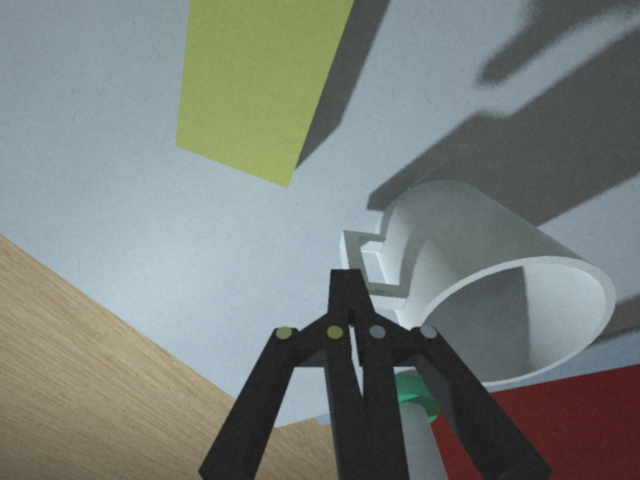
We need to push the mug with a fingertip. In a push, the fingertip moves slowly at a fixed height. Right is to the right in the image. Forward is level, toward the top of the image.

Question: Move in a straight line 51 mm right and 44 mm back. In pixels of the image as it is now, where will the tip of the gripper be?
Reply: (439, 343)

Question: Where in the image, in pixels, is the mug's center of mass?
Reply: (444, 263)

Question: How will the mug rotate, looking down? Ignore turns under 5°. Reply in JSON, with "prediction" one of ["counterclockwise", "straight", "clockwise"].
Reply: {"prediction": "counterclockwise"}

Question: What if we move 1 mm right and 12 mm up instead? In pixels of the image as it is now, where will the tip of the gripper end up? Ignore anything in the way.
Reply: (350, 296)

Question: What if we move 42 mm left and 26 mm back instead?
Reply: (254, 319)

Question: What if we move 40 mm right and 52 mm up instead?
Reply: (520, 408)

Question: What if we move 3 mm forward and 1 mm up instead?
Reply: (345, 274)
